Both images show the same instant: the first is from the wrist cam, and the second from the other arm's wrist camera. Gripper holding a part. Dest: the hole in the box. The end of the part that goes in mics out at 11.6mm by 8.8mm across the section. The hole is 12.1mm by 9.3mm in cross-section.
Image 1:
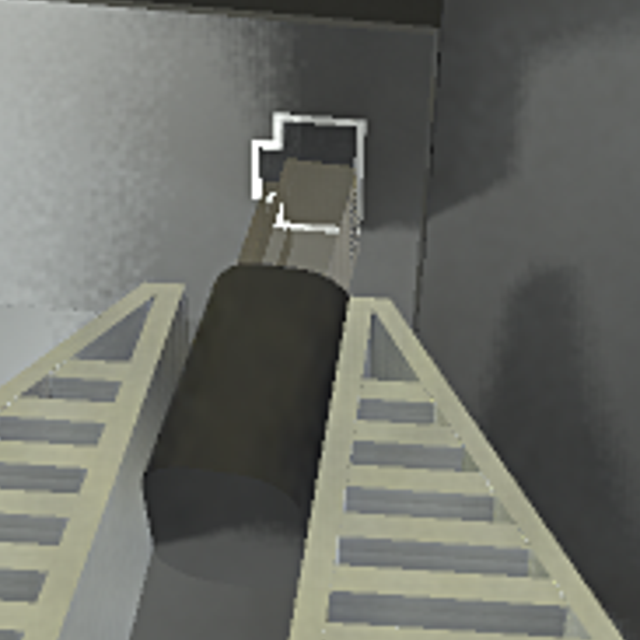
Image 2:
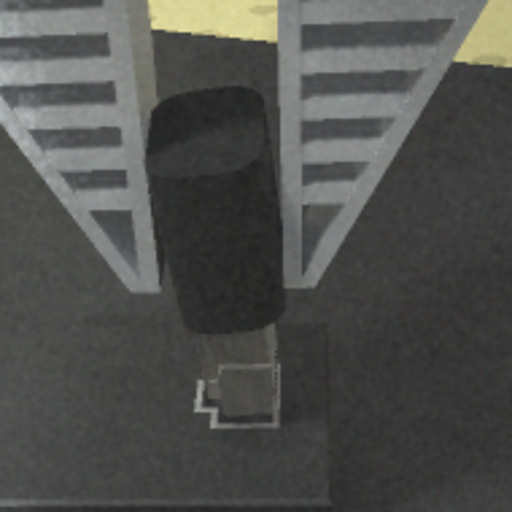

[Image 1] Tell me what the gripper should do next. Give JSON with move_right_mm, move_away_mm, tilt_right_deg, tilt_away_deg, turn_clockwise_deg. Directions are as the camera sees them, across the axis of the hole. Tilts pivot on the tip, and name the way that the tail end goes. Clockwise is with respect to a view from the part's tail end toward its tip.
{"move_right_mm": -1.1, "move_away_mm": -1.2, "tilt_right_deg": 4, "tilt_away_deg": -9, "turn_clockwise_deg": 1}
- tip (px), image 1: (324, 205)
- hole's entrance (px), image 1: (318, 175)
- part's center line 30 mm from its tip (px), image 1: (243, 466)
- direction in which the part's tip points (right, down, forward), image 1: [0.13, -0.69, 0.71]
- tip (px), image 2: (252, 382)
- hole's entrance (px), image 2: (246, 395)
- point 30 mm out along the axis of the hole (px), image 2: (235, 176)
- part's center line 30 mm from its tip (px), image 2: (214, 179)
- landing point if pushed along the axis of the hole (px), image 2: (253, 401)
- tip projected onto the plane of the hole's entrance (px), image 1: (327, 187)
